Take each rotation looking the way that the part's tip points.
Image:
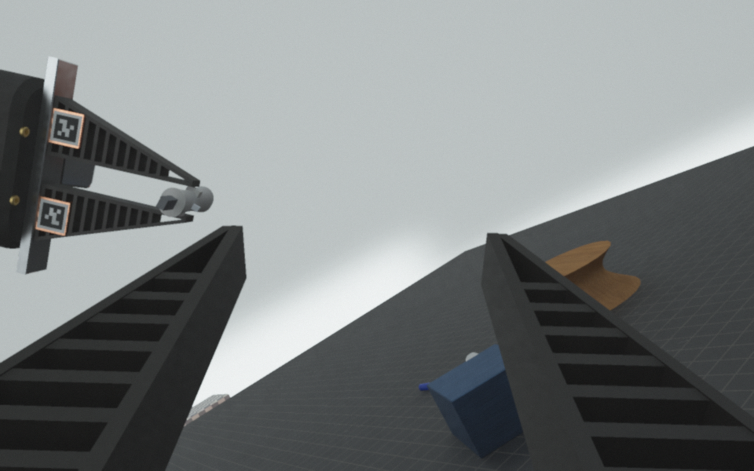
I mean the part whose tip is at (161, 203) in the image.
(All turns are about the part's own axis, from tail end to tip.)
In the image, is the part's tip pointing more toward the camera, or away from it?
Toward

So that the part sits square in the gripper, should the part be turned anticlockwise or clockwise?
Clockwise
